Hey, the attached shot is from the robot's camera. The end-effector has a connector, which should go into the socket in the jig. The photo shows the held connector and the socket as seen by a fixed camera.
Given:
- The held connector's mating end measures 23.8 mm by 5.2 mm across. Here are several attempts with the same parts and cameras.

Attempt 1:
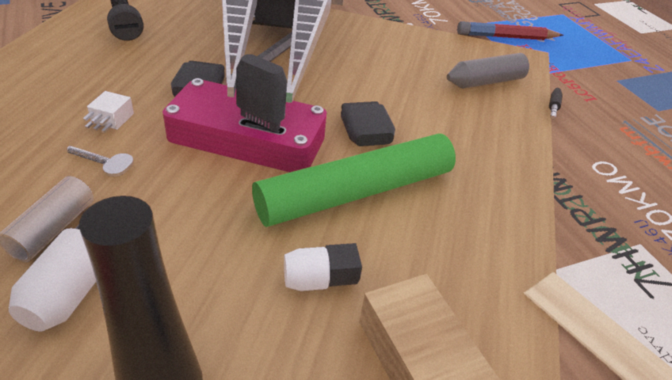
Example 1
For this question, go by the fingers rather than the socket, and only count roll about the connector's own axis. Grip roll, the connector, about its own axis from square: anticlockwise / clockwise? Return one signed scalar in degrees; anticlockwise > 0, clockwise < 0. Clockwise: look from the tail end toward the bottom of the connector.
-30
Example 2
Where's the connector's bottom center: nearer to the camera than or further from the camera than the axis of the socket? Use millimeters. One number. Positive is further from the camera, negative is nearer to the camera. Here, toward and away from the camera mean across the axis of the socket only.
2.4
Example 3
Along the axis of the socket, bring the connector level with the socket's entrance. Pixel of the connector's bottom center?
[260, 123]

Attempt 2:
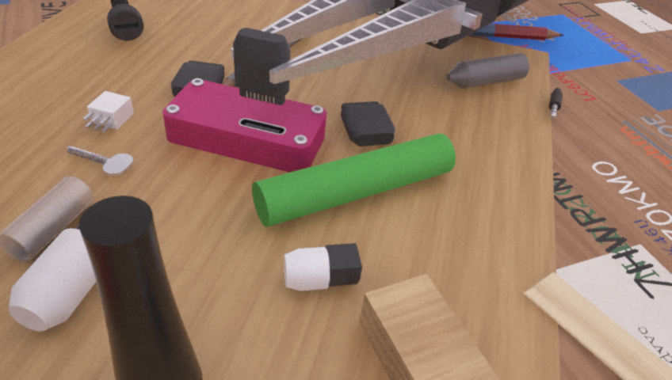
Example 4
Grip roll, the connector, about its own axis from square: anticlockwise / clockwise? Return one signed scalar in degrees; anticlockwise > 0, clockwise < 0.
29
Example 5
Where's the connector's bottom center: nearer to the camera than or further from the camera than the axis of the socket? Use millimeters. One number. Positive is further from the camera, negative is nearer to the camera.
-0.2
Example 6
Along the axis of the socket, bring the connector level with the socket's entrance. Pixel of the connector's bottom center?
[262, 126]

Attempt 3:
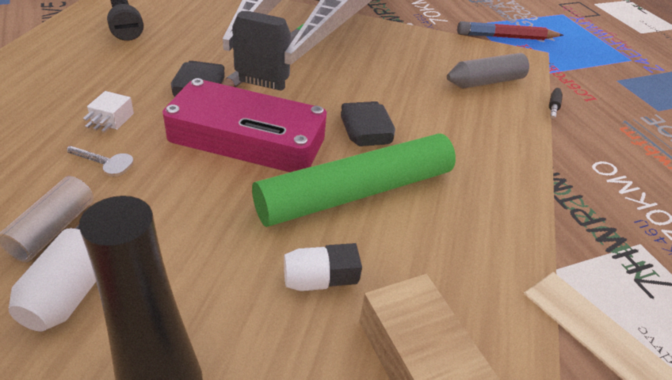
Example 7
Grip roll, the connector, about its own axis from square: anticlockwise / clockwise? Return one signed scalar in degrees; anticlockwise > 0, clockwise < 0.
0
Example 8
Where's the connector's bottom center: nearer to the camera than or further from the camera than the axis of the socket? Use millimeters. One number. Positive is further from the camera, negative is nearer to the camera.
0.0
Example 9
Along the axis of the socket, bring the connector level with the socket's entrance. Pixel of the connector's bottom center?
[262, 126]

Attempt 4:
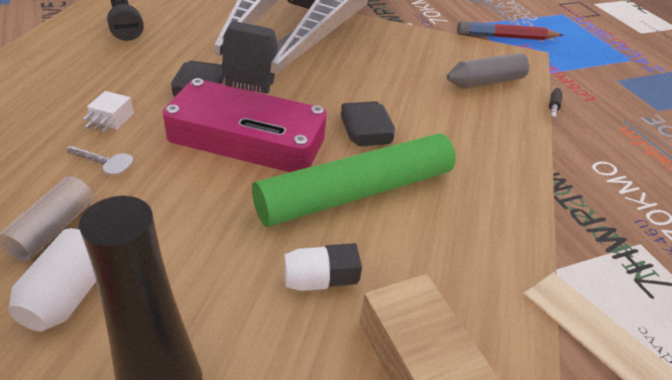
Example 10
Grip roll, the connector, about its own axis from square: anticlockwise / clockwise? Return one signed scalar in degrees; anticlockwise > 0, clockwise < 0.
12
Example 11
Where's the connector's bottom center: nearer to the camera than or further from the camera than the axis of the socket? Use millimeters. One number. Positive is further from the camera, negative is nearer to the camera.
17.8
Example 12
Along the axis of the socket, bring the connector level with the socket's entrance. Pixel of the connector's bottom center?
[248, 107]

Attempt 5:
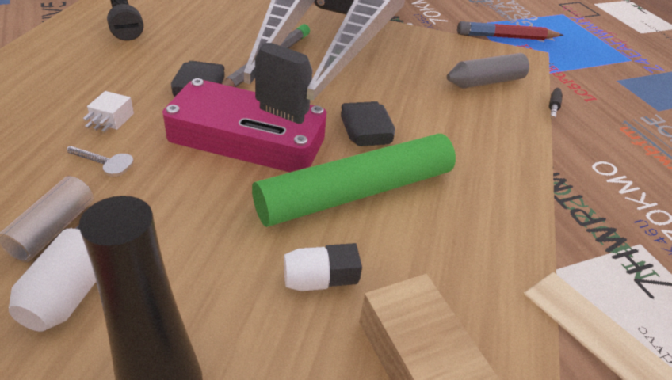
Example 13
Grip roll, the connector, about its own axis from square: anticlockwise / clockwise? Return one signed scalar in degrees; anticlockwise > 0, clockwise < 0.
-9
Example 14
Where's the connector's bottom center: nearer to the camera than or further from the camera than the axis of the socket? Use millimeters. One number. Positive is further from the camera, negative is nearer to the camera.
-13.7
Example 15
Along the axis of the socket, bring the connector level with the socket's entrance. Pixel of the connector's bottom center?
[281, 142]

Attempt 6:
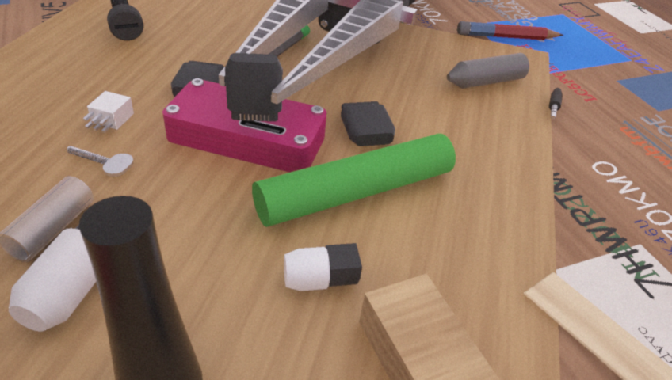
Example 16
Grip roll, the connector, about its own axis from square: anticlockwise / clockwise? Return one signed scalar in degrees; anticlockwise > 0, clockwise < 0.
27
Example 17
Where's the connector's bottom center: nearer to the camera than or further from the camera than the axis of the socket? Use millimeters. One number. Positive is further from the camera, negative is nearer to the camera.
-2.7
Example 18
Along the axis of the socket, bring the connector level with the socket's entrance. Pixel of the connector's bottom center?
[255, 129]

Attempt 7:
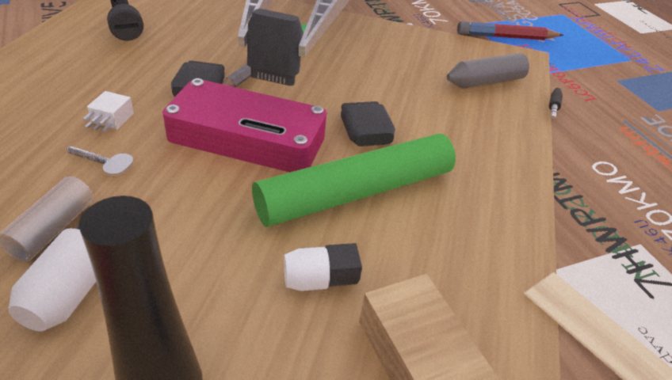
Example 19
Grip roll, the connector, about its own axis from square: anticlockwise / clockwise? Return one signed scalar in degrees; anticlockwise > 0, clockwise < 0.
-5
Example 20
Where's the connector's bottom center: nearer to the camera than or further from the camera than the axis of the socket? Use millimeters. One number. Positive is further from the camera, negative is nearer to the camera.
13.6
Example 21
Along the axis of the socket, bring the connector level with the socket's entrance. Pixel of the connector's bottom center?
[272, 111]
